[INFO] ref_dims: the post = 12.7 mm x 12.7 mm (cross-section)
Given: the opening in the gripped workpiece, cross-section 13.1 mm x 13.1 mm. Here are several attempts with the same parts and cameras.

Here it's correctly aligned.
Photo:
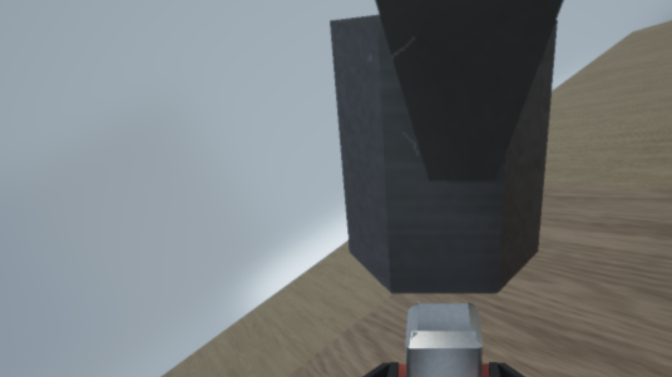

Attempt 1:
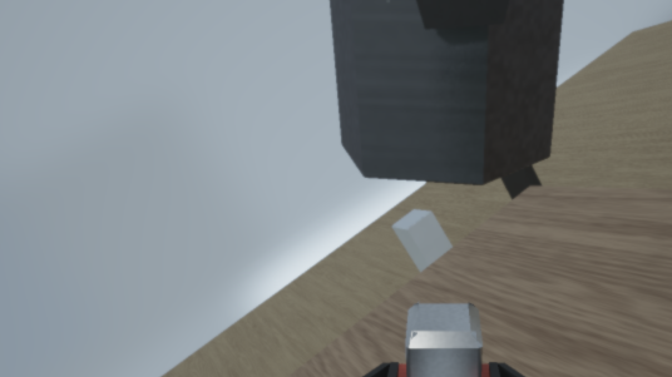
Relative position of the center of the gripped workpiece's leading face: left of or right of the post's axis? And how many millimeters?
left, 0.2 mm

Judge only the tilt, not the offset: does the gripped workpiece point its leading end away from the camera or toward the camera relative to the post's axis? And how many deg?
0°

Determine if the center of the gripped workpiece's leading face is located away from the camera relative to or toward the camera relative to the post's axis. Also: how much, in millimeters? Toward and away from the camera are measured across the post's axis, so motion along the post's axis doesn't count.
toward, 2.6 mm

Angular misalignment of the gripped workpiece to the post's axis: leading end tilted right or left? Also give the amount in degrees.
0°
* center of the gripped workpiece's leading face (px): [442, 152]
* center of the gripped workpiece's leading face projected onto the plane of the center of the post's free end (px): [442, 325]
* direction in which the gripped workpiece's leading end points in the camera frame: [0.00, 0.88, 0.47]
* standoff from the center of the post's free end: 29.4 mm

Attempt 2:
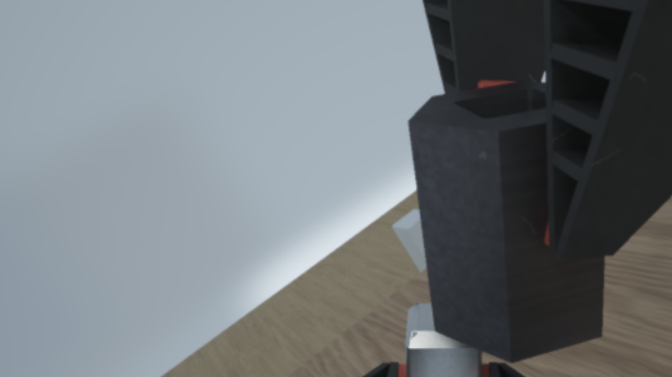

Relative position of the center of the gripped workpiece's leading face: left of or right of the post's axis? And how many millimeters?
right, 12.9 mm

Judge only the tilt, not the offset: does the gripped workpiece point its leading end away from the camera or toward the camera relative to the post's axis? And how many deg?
0°

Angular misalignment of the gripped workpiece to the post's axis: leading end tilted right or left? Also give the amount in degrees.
right, 6°
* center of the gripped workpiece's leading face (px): [520, 310]
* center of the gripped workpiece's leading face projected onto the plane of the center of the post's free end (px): [519, 317]
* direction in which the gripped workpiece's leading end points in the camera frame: [0.10, 0.88, 0.47]
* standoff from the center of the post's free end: 1.6 mm

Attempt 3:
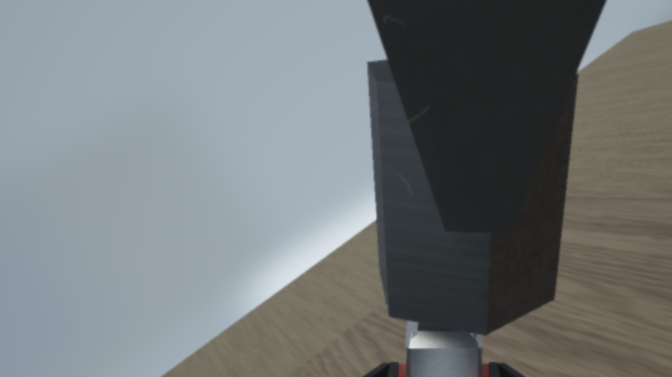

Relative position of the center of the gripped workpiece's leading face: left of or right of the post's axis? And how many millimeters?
right, 3.2 mm

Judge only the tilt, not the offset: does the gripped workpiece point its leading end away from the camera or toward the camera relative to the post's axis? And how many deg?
0°

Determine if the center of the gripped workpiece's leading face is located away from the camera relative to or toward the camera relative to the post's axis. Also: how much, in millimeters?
away, 0.2 mm

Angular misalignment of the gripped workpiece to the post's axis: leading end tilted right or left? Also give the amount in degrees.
0°
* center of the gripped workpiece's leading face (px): [463, 285]
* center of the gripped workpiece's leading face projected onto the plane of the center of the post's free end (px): [462, 316]
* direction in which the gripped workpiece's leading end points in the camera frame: [0.00, 0.88, 0.48]
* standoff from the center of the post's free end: 6.0 mm
